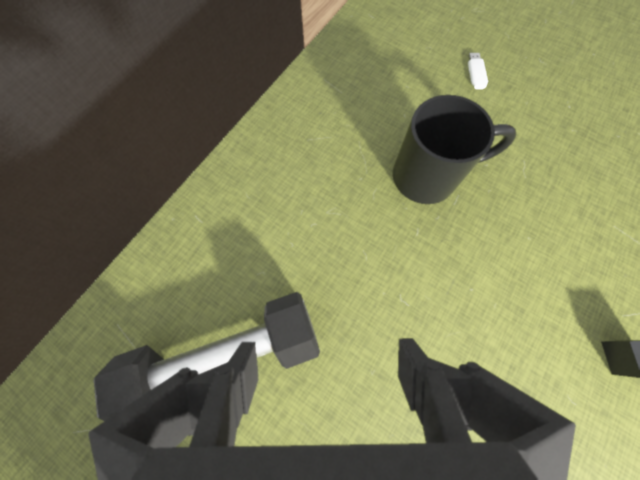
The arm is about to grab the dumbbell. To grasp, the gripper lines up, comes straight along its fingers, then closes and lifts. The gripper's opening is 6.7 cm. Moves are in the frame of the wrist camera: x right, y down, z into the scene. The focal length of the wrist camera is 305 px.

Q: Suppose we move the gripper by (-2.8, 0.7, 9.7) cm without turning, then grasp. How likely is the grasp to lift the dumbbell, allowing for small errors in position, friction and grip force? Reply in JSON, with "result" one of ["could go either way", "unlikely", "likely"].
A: {"result": "unlikely"}
